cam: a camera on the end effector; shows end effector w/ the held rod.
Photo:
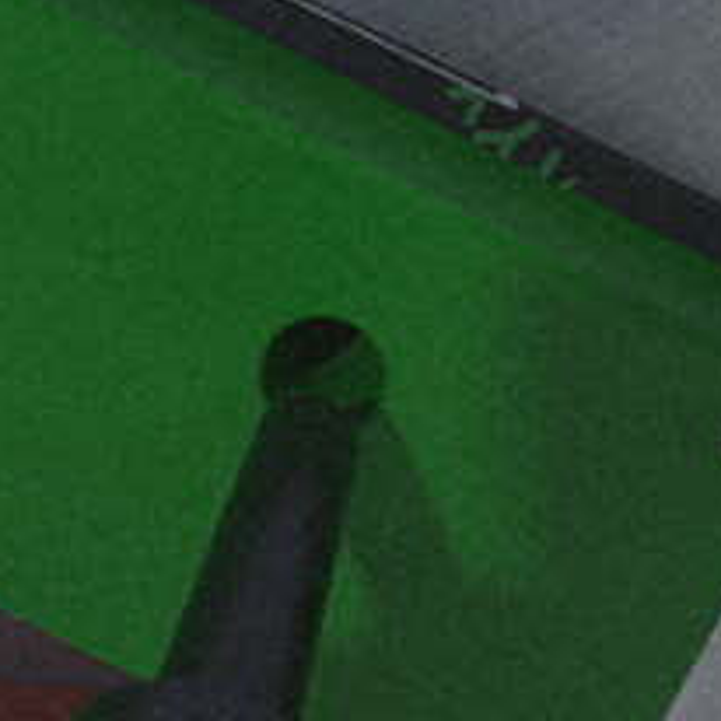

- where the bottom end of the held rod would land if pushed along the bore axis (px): [319, 388]

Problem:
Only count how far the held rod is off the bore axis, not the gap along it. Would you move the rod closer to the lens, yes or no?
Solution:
Yes

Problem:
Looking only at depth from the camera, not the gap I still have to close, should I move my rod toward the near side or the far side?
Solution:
Toward the near side.
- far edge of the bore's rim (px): [309, 439]
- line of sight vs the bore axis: 29°
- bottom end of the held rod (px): [306, 447]
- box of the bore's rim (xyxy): [259, 320, 384, 441]
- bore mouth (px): [322, 380]

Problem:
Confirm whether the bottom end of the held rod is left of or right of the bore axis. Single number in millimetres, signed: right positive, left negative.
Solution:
0

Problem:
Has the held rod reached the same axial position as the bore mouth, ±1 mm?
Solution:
no

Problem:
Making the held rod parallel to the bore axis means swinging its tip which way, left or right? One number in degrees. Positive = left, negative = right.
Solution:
+3

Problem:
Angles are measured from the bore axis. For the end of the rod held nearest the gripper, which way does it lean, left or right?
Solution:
left
